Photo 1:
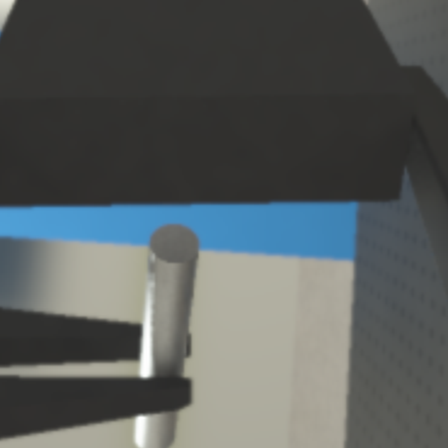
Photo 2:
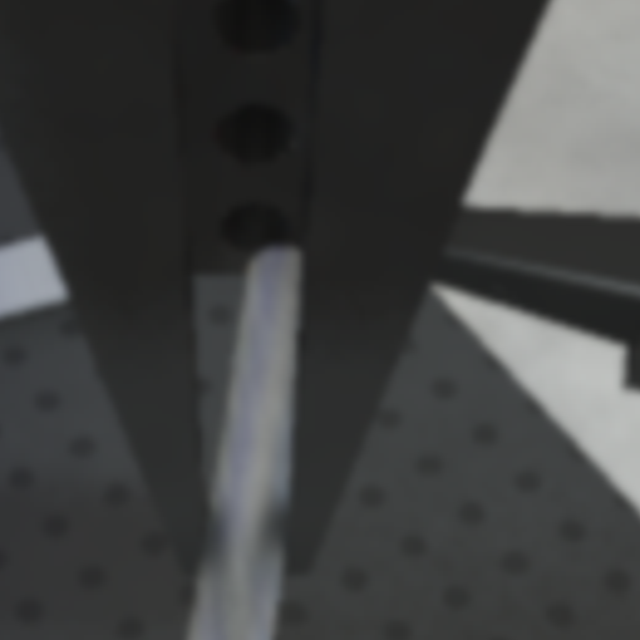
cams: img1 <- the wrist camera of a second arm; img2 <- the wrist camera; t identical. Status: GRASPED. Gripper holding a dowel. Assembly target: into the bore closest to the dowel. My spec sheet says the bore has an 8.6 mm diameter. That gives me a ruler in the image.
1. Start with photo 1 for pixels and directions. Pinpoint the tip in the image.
(174, 242)
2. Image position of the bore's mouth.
(189, 118)
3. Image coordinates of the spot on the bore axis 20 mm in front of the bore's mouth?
(188, 227)
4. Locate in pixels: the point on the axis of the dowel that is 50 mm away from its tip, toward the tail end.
(156, 425)
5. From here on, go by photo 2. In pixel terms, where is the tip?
(285, 274)
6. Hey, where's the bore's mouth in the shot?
(255, 135)
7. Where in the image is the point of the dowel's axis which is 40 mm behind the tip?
(235, 605)
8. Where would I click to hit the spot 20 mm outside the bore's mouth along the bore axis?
(255, 287)
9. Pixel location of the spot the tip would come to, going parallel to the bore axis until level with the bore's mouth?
(284, 120)
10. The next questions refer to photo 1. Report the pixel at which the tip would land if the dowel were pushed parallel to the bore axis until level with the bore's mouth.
(173, 130)
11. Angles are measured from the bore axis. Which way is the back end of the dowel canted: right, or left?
It's canted left.
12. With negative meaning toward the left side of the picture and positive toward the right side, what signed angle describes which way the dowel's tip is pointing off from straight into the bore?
+4.4°
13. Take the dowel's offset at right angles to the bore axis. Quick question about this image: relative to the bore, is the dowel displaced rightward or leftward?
It's displaced leftward.
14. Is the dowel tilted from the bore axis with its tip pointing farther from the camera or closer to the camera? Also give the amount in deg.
Closer, 7.4°
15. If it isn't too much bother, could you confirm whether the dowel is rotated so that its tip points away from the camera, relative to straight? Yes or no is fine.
No
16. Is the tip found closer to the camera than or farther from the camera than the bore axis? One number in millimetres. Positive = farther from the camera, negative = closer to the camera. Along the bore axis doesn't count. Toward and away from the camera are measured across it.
-3
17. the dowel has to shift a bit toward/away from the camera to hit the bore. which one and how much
away, 3 mm
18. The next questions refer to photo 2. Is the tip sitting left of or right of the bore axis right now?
Right
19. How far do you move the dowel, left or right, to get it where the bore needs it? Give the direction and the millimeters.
3 mm left
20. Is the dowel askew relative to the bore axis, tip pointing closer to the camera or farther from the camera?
Farther
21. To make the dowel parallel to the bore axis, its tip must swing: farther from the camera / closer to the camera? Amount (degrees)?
Closer, 4.5°
